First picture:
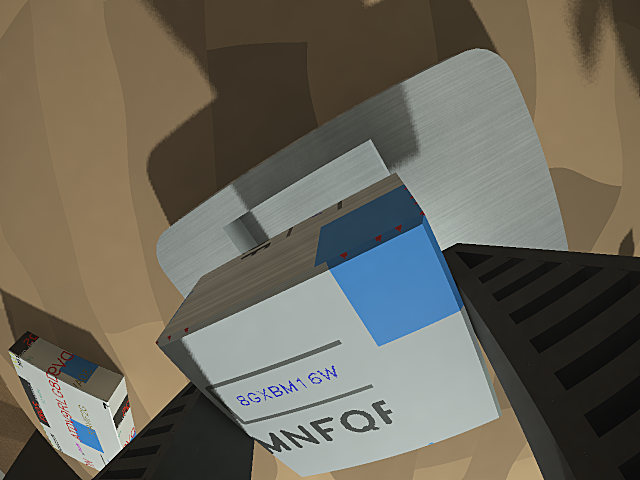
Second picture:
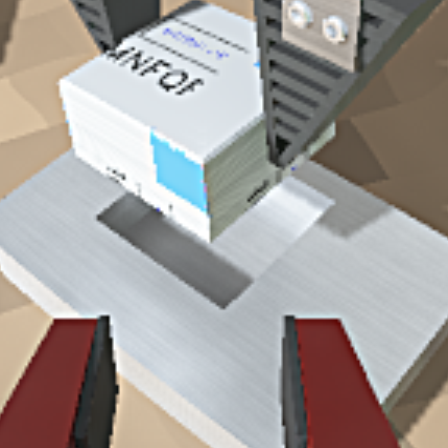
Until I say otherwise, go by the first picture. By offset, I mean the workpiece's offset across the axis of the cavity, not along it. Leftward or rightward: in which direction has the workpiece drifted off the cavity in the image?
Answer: Rightward
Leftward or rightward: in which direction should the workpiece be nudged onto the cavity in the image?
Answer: Leftward
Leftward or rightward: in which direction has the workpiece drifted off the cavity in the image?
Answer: Rightward
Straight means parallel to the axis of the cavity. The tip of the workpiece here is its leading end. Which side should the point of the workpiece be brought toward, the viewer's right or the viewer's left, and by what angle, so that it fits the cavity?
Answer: The viewer's left, 2°
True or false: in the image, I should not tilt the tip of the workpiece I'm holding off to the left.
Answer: False
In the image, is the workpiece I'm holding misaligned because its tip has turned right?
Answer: Yes
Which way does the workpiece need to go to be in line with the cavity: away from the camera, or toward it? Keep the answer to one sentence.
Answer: It needs to go toward the camera.
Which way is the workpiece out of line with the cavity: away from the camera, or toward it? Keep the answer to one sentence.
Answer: It is out of line away from the camera.
